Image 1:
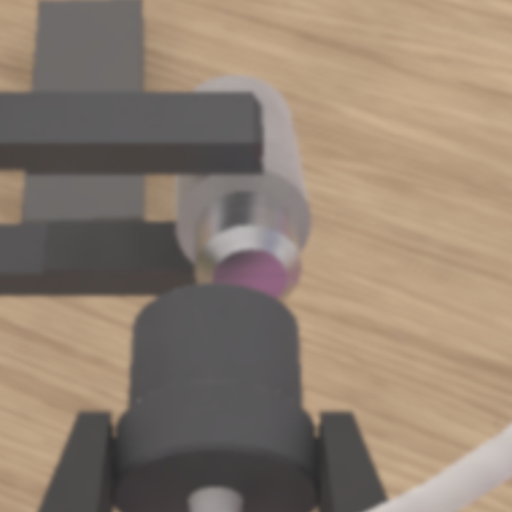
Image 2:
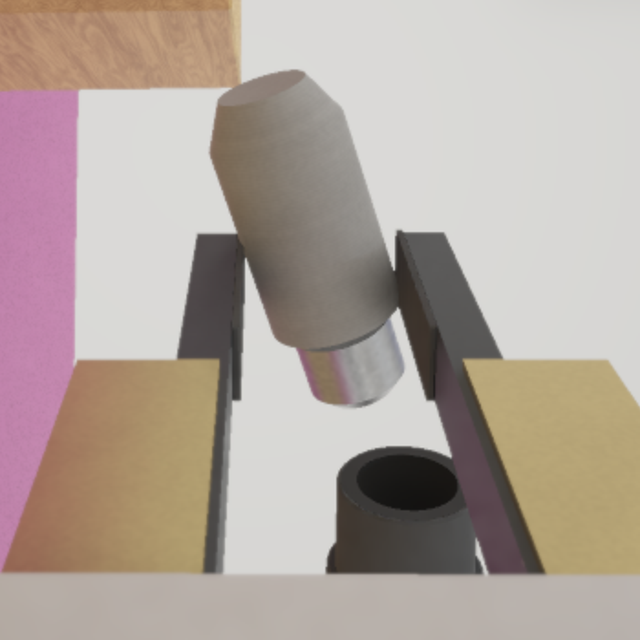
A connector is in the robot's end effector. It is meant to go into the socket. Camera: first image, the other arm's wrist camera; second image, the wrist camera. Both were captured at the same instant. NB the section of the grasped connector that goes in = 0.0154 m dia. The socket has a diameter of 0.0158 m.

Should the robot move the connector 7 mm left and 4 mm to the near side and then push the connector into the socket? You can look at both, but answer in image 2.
No. That move goes the wrong way. Tilt the connector's back end 17° right and 4° to the far side, pivoting on its tip. Move the connector 7 mm right and 4 mm to the near side. Then guide it straight in.
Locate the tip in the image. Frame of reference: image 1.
(249, 279)
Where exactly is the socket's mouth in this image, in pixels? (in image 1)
(215, 331)
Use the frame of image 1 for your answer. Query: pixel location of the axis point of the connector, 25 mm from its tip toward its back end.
(239, 187)
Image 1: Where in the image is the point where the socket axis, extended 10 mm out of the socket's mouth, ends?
(215, 270)
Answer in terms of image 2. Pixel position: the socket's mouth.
(407, 481)
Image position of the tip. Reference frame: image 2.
(361, 388)
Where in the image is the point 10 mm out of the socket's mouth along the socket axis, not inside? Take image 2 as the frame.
(408, 424)
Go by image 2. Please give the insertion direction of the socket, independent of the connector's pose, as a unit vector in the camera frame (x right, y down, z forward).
[0.01, 0.97, 0.26]
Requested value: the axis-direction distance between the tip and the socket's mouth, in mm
14 mm
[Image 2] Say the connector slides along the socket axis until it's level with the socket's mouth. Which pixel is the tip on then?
(360, 464)
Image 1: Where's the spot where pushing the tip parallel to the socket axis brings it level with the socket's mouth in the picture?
(251, 360)
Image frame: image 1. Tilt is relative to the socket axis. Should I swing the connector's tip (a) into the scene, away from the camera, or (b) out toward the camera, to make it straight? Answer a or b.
a
